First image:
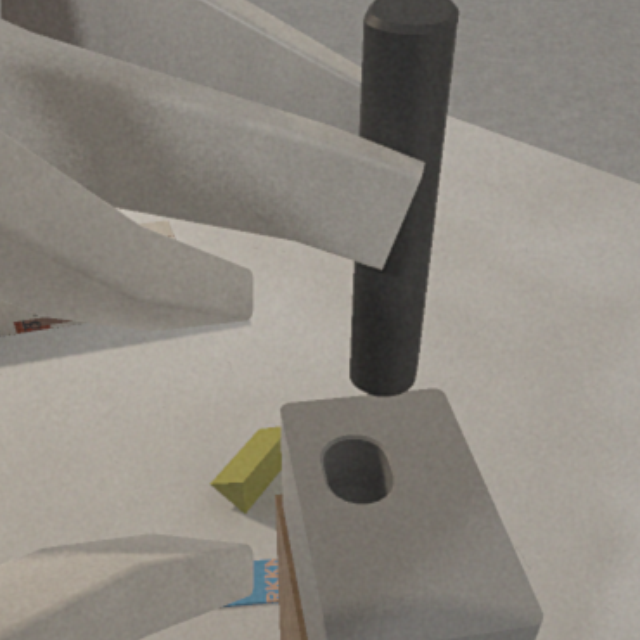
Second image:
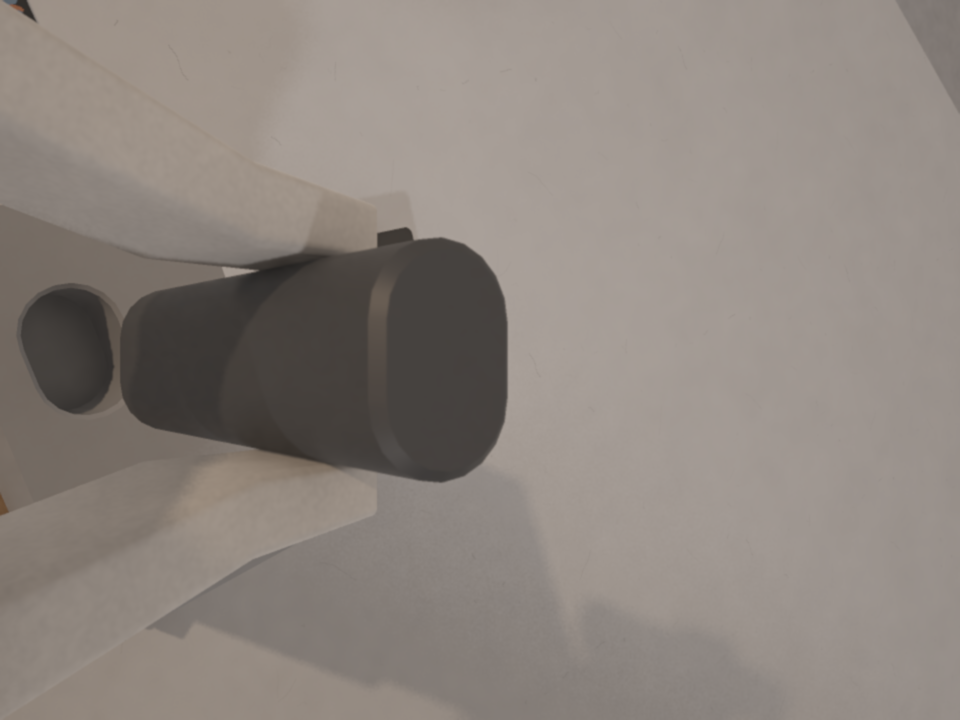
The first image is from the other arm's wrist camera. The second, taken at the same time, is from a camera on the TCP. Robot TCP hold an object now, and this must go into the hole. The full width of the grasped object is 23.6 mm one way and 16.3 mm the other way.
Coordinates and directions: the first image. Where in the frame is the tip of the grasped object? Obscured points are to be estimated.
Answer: (384, 369)
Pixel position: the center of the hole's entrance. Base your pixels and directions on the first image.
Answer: (358, 468)
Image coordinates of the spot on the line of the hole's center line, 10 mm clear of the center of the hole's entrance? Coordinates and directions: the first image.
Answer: (359, 442)
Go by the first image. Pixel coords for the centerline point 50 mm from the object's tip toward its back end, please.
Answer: (399, 177)
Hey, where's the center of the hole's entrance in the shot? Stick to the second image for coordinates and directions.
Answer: (80, 351)
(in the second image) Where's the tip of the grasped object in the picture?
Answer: (168, 359)
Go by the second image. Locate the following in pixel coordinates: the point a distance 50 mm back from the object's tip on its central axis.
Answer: (300, 359)
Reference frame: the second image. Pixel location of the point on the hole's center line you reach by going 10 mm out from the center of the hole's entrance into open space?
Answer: (94, 351)
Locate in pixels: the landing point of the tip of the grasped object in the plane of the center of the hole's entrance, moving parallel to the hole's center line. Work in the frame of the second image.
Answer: (107, 360)
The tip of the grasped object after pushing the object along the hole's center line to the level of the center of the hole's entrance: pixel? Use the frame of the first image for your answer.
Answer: (374, 474)
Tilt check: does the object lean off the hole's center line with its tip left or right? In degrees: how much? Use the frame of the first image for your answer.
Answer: 0 deg
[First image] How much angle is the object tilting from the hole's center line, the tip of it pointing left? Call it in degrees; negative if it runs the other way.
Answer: 0
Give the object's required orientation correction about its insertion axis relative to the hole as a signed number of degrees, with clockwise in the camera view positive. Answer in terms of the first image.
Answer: -21°
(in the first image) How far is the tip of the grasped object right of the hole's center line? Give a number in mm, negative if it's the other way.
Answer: +4.8
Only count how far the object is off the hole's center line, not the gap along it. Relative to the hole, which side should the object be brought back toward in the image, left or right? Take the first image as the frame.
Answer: Left
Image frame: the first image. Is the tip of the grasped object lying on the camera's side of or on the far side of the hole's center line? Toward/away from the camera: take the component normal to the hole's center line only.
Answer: camera's side
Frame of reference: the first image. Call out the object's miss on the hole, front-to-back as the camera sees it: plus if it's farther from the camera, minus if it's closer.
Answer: -2.2 mm
